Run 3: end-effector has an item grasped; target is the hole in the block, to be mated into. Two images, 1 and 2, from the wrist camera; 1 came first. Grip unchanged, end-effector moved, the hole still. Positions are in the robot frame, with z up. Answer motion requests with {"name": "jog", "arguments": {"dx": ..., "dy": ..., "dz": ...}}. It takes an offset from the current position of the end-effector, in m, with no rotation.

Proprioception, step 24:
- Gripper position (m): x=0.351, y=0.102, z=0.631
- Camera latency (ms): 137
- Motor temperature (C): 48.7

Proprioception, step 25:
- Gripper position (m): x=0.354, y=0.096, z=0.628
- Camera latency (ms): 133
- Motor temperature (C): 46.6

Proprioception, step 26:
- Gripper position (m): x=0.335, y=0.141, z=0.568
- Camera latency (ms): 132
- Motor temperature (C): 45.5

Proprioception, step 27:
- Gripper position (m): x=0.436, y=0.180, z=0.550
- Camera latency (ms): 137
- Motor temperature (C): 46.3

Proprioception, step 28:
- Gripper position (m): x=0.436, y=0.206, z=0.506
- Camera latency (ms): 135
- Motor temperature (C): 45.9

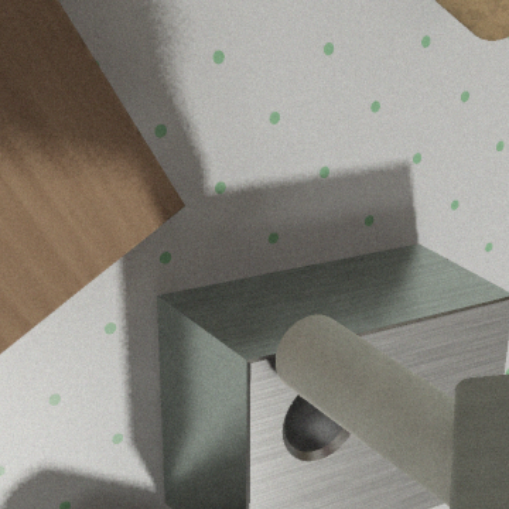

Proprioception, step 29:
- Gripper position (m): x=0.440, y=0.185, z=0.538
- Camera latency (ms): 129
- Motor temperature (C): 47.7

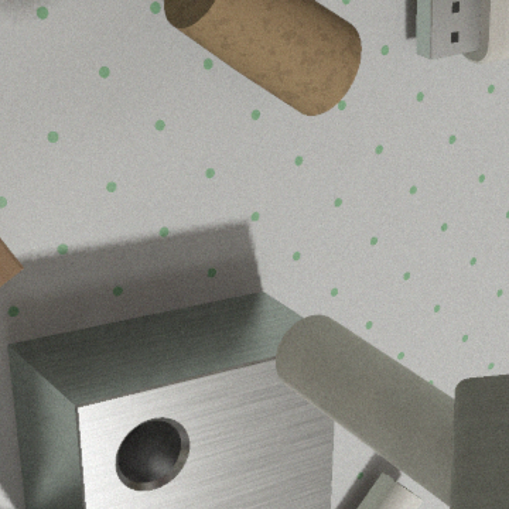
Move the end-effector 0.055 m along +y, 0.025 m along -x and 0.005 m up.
{"name": "jog", "arguments": {"dx": -0.025, "dy": 0.055, "dz": 0.005}}
